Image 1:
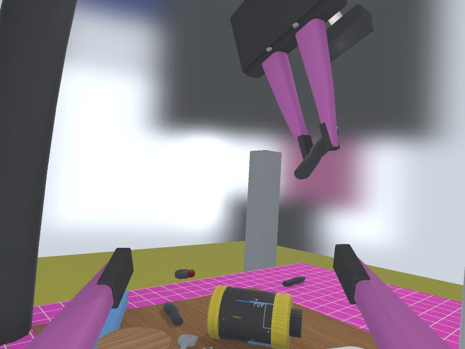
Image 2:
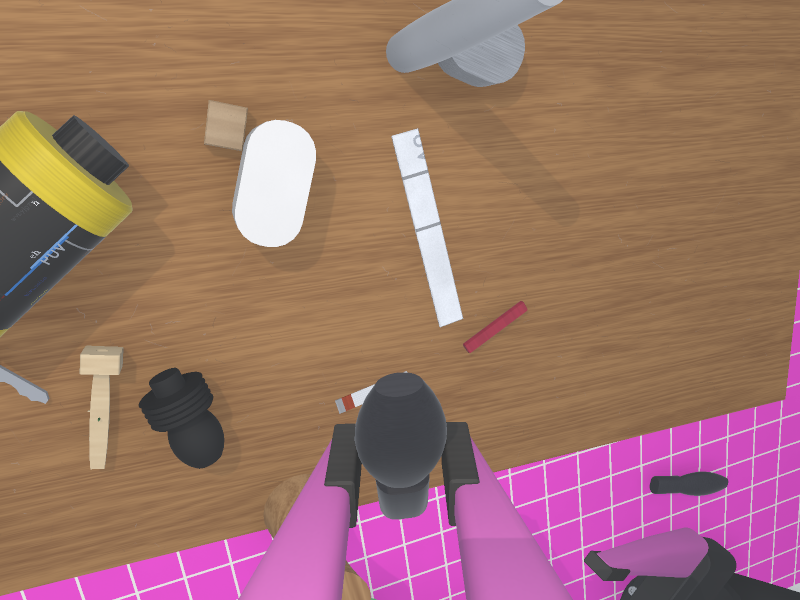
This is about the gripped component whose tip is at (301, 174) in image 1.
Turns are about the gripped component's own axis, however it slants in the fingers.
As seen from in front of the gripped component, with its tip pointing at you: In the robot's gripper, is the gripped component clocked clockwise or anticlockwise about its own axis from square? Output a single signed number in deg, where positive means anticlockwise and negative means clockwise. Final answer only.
-6

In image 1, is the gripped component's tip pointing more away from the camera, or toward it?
toward
